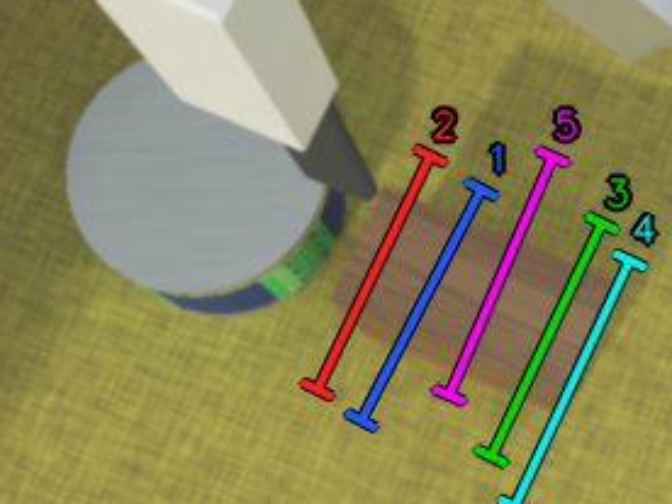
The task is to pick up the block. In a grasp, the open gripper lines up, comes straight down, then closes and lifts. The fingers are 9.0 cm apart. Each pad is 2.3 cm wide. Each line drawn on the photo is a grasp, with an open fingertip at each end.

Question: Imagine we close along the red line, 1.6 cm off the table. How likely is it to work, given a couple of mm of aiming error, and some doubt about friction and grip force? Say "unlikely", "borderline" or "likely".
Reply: likely
